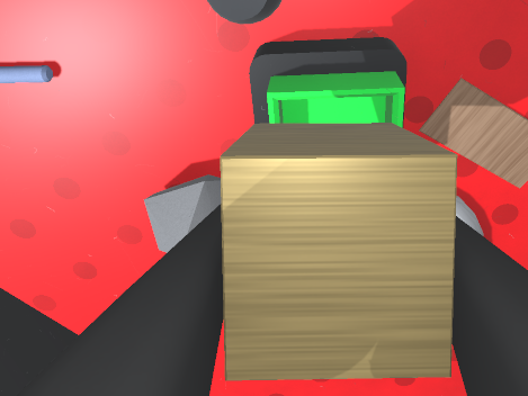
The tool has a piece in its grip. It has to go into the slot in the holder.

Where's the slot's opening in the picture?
(336, 150)
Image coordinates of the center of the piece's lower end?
(323, 190)
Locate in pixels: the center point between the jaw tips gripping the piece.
(329, 215)
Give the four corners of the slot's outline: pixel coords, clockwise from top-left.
(277, 102), (393, 97), (389, 192), (285, 196)
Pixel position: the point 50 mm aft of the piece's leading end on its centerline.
(335, 253)
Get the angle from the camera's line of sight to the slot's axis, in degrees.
30.6°
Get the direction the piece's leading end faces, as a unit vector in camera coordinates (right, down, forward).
[-0.02, -0.08, 1.00]
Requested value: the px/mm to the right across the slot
2.3
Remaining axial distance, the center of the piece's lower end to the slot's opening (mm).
37 mm
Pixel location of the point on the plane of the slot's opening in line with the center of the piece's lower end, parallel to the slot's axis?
(320, 138)
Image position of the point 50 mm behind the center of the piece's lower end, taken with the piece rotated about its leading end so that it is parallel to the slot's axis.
(330, 321)
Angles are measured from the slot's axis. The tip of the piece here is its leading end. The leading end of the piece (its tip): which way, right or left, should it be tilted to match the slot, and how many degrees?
Right, 3.0°
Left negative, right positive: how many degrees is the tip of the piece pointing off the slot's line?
-3.0°
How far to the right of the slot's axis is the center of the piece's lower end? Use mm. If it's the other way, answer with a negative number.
-6
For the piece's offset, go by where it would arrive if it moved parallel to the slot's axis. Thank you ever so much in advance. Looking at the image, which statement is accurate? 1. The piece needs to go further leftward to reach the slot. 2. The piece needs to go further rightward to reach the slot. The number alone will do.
2
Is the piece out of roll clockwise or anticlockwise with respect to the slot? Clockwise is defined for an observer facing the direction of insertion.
Clockwise
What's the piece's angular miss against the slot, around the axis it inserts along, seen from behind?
2.5 degrees clockwise
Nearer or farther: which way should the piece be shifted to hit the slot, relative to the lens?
Farther
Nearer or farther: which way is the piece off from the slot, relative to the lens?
Nearer
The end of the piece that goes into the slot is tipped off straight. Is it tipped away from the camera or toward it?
away
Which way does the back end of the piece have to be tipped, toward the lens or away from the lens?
Away from the lens
